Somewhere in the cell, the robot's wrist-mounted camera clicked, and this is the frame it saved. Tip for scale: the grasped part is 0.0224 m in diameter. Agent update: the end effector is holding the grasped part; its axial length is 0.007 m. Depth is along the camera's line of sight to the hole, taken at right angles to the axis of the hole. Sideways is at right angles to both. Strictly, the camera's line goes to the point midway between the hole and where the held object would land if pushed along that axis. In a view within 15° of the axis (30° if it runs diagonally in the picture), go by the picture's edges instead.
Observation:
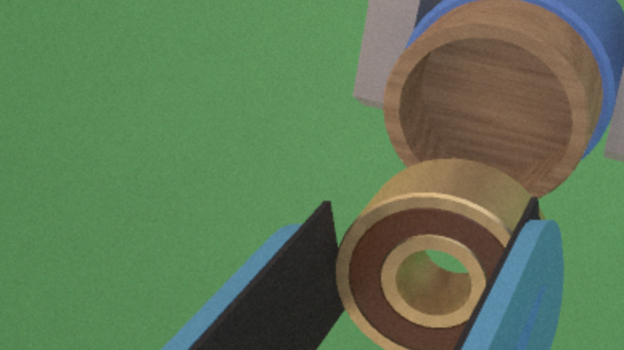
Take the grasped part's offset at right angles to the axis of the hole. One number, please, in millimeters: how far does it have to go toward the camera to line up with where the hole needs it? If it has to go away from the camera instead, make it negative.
+7.7 mm
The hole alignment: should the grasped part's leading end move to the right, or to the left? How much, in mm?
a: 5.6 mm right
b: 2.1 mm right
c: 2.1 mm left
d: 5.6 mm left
d
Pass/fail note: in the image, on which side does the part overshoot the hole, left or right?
Right
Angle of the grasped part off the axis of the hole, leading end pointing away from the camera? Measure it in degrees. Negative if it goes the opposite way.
0
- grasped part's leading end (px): (458, 242)
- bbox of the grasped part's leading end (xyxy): [365, 159, 551, 321]
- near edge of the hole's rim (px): (528, 51)
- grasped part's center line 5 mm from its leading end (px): (441, 269)
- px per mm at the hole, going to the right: 7.7
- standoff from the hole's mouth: 12.9 mm
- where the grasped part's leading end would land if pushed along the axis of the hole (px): (494, 182)
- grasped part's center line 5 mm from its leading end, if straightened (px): (442, 269)
